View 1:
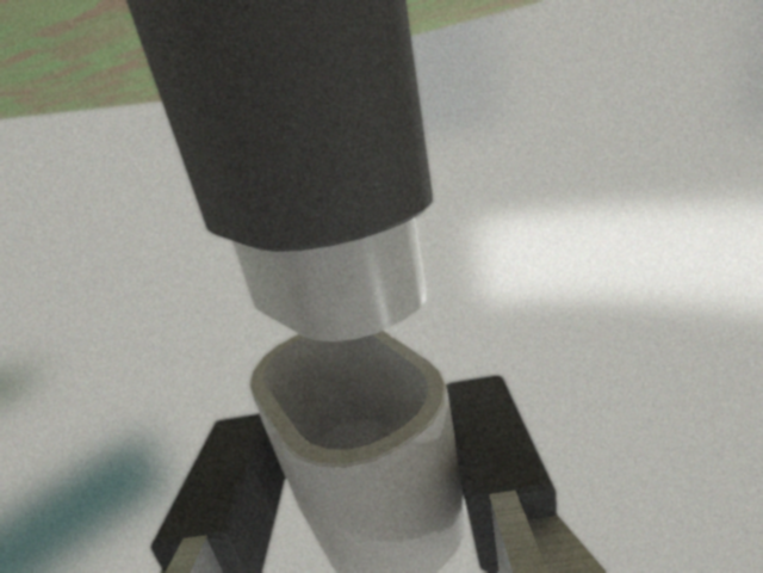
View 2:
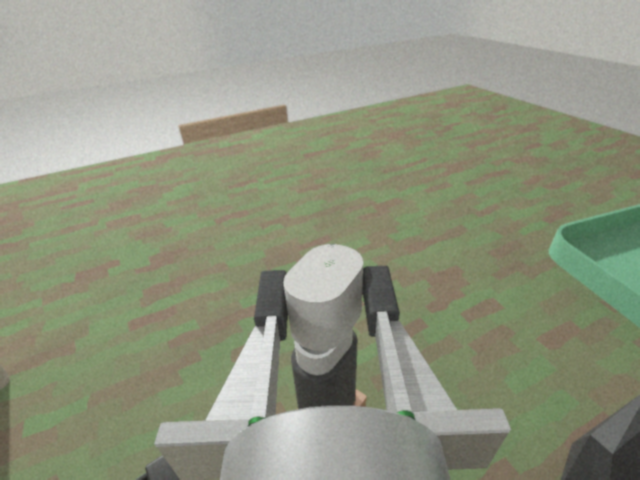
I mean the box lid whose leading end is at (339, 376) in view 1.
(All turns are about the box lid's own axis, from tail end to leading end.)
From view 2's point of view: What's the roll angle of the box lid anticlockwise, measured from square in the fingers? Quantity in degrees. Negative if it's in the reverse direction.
-31.5
